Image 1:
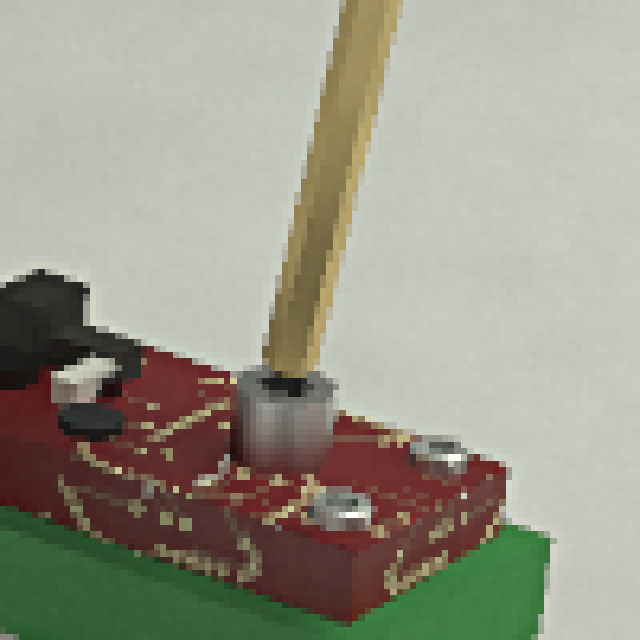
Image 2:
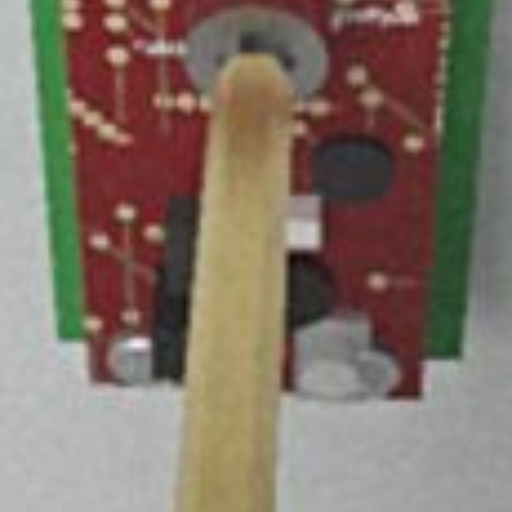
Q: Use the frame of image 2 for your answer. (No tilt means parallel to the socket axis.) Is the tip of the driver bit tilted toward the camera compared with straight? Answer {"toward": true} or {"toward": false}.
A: {"toward": false}
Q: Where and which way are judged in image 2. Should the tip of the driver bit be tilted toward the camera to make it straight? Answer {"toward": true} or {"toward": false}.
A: {"toward": true}
